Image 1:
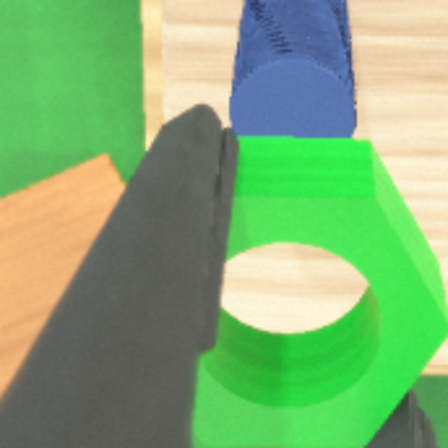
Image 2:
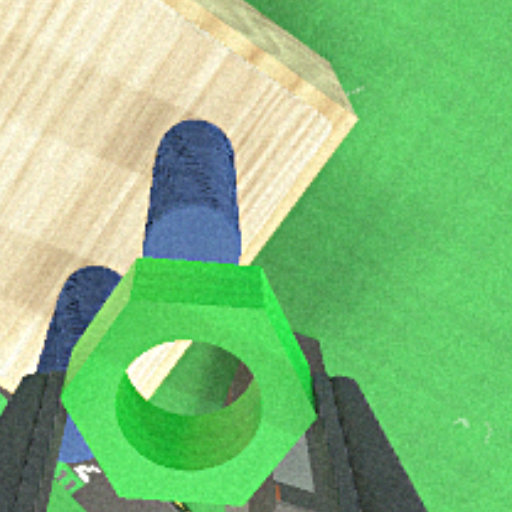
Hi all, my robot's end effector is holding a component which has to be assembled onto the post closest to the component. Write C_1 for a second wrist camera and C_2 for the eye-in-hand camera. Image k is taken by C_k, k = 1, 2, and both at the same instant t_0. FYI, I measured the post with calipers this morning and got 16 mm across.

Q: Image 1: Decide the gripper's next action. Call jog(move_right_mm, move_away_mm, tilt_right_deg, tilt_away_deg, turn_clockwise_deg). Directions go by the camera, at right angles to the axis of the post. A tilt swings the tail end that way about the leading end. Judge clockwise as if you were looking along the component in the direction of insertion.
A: jog(0.2, 0.3, 0, 0, 0)
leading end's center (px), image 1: [287, 258]
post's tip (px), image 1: [292, 119]
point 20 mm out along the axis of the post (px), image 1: [291, 186]
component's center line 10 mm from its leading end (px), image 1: [287, 308]
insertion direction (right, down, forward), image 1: [-0.02, -0.45, 0.89]
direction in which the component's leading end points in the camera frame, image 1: [-0.02, -0.46, 0.89]
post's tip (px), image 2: [191, 252]
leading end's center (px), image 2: [191, 356]
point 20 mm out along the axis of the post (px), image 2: [190, 301]
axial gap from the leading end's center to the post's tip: 37.7 mm
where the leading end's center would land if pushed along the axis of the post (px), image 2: [194, 252]
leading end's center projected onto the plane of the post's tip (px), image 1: [291, 117]
